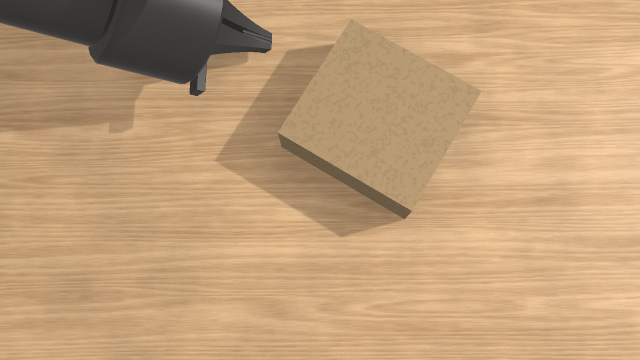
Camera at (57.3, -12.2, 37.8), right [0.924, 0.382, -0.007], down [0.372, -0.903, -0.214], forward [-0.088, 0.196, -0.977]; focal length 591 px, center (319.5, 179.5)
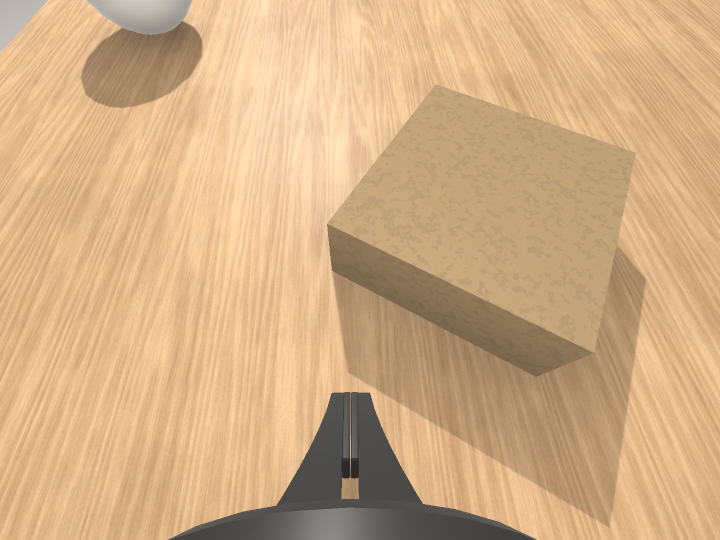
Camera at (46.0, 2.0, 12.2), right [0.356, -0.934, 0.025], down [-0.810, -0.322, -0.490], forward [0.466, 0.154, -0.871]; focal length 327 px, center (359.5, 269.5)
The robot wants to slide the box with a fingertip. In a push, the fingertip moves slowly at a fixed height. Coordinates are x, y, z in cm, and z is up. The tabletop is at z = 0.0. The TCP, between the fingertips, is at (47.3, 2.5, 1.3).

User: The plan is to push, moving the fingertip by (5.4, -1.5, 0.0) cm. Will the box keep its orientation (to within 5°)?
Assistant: Yes.
